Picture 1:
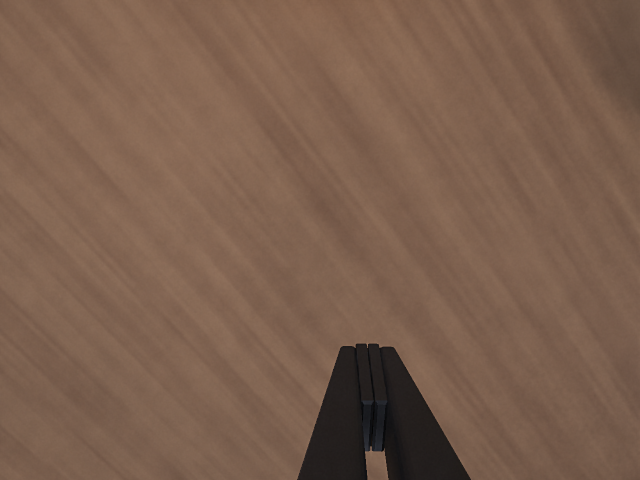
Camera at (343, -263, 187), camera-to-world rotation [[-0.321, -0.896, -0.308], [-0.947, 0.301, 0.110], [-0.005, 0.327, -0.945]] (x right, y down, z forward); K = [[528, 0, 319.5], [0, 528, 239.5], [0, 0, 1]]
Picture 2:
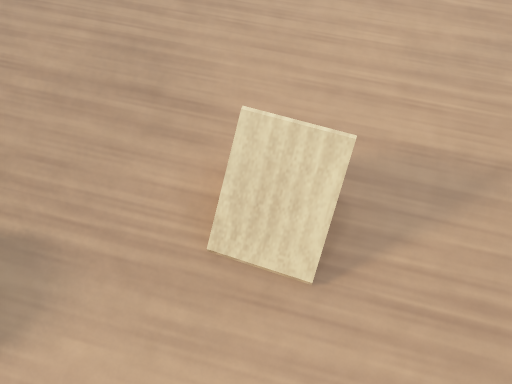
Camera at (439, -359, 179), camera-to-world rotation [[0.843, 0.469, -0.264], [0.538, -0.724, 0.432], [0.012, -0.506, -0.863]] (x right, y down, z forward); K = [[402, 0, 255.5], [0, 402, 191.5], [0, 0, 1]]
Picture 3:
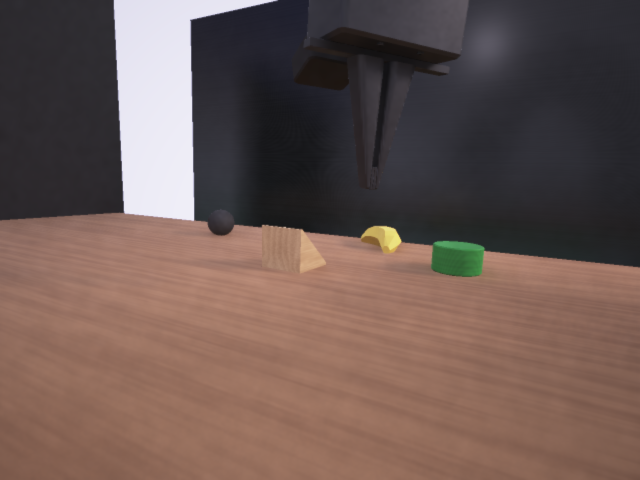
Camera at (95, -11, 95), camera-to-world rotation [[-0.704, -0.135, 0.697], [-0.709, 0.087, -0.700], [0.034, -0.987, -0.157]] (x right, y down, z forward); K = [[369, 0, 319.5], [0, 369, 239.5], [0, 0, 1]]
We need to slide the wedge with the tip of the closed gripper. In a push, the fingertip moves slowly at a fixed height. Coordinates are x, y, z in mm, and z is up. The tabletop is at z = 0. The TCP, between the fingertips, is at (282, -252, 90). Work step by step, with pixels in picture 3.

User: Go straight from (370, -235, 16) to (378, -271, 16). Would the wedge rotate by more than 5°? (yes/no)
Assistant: Center of mass: (290, 252)
Path: (281, 261) to (303, 255)
Looking along the push, its line passes 20 mm right of the center of mass.
Pushing on the right turns it counterclockwise.
Answer: yes
